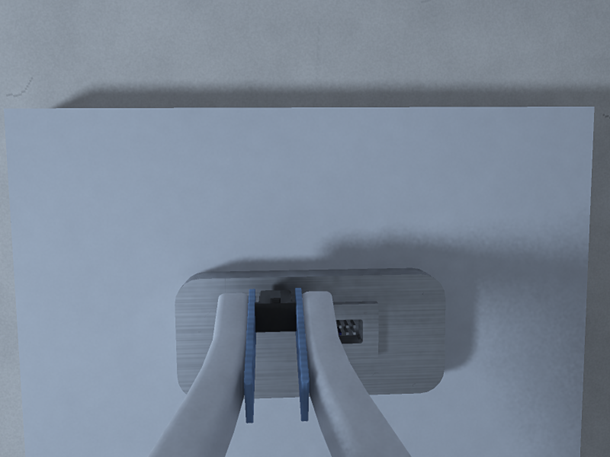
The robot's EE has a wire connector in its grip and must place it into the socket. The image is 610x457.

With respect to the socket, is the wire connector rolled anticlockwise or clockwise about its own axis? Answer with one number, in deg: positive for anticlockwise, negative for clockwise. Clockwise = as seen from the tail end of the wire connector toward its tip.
0
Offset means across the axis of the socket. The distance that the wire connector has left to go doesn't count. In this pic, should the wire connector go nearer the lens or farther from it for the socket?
Farther
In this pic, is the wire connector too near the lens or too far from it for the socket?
Too near
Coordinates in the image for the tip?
[275, 301]
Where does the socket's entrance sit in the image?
[347, 331]
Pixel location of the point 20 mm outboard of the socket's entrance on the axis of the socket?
[358, 354]
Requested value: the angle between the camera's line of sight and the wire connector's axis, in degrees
11 degrees
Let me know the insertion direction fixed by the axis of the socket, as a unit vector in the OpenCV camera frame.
[-0.06, -0.10, 0.99]
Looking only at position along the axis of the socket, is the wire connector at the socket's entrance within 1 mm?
Yes
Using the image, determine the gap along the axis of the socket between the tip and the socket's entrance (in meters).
0.000 m
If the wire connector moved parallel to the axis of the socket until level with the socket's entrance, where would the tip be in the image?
[275, 301]
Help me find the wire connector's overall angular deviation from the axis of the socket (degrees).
2 degrees
